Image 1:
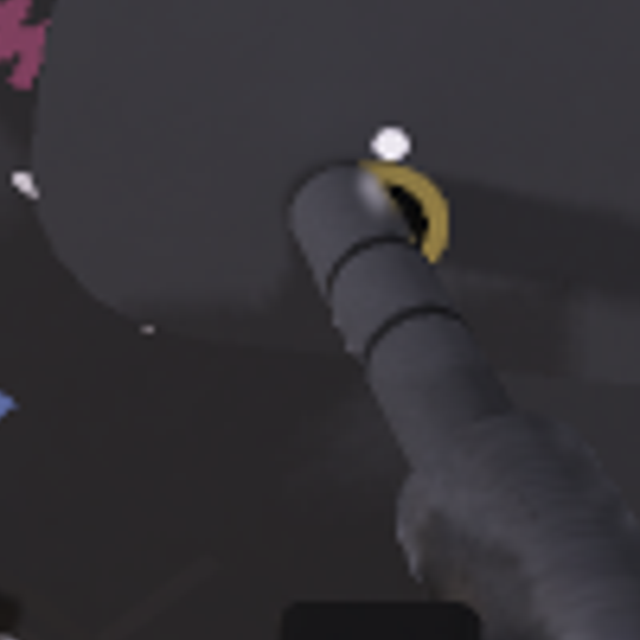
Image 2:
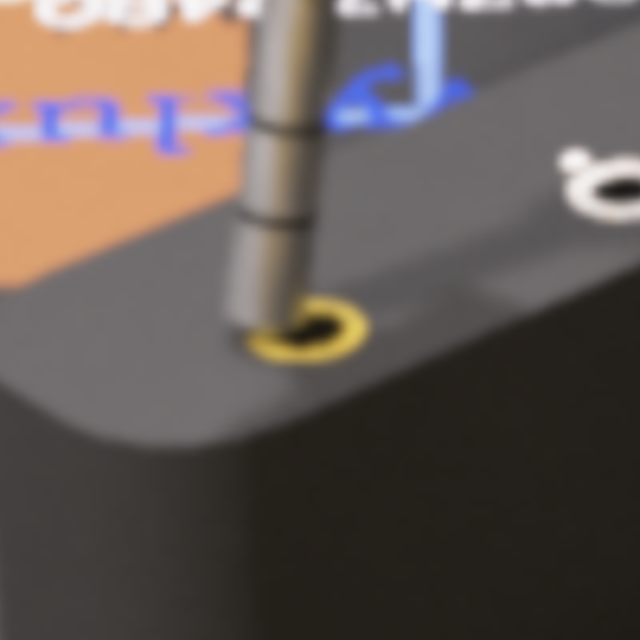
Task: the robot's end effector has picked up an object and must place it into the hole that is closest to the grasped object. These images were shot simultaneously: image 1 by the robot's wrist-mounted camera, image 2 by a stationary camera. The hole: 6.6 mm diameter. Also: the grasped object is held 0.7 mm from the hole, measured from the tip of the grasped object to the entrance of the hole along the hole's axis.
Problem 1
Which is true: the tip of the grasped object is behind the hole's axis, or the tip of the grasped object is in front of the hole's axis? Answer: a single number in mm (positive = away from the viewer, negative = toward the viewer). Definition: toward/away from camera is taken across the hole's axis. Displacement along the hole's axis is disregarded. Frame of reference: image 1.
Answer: -2
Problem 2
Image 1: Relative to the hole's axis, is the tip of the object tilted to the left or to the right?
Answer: Left
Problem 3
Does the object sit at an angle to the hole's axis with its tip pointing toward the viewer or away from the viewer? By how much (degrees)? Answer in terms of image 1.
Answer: 1 deg toward
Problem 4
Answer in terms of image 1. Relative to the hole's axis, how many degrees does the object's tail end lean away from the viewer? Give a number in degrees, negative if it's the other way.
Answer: 1
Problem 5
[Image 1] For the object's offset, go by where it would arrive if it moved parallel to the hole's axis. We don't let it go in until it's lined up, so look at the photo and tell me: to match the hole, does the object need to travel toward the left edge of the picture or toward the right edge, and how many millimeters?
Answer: Toward the right edge, 2 mm
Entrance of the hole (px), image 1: (375, 226)
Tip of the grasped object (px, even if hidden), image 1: (336, 203)
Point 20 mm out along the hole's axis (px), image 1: (393, 419)
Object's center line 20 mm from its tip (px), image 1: (436, 388)
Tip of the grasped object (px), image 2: (263, 327)
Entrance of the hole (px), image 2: (305, 330)
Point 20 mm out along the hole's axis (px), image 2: (291, 101)
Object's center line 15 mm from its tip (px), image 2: (285, 143)
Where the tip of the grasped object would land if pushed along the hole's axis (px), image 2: (263, 334)
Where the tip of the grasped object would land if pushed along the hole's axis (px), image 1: (336, 197)
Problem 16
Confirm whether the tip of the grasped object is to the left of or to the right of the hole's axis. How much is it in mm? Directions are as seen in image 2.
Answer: 3 mm left
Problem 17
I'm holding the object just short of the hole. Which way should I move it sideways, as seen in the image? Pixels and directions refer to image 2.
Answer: Right.
